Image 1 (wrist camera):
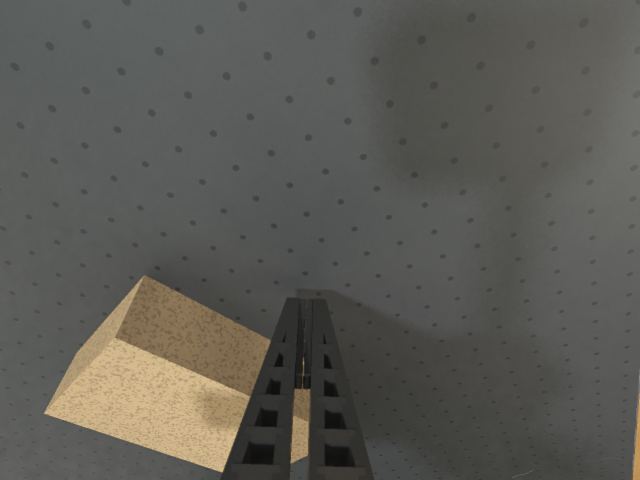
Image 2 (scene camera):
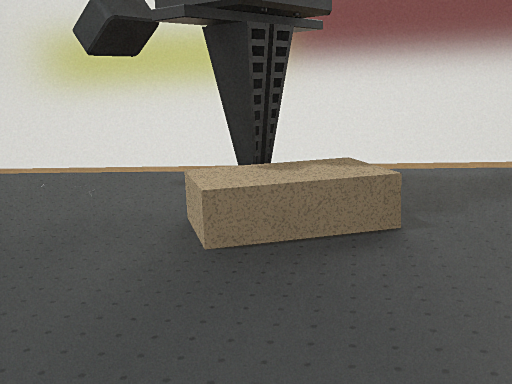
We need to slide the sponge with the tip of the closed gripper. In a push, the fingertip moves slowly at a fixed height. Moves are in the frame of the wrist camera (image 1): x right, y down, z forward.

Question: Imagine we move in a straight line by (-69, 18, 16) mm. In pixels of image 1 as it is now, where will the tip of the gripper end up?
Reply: (125, 347)

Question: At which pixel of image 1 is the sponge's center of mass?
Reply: (206, 393)

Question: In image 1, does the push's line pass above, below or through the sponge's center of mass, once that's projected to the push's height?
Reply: Above it

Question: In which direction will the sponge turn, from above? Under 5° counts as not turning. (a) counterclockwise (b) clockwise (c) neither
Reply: a
